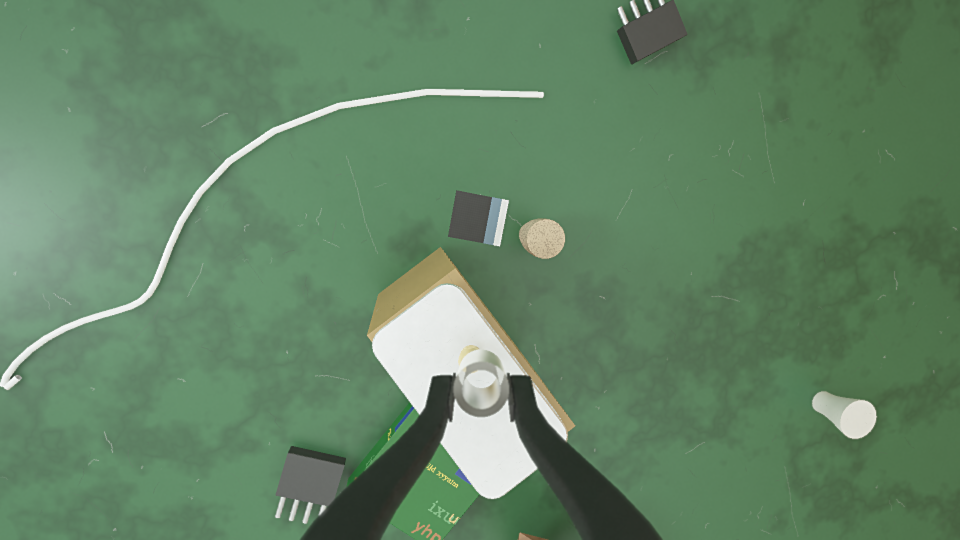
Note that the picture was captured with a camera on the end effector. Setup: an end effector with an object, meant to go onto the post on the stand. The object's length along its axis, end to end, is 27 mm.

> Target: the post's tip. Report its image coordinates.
(470, 362)
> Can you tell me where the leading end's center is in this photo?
(481, 372)
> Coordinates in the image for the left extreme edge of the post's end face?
(460, 362)
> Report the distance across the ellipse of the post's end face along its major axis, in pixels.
20
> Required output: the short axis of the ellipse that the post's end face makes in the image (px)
19
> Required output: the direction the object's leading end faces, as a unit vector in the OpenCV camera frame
[0.00, 0.04, 1.00]
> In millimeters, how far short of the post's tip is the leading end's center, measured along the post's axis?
Can't tell exactly when looking along the axis: roughly 24 to 43 mm. A look from the side would help.
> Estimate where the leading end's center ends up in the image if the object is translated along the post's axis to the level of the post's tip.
(481, 359)
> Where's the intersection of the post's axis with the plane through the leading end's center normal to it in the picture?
(467, 375)
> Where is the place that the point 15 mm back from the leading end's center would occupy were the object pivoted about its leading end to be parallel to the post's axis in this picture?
(481, 381)
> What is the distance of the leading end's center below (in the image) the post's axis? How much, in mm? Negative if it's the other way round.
-1
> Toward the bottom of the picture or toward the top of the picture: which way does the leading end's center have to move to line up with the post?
Down
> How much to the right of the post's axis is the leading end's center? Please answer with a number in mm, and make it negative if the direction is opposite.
+4
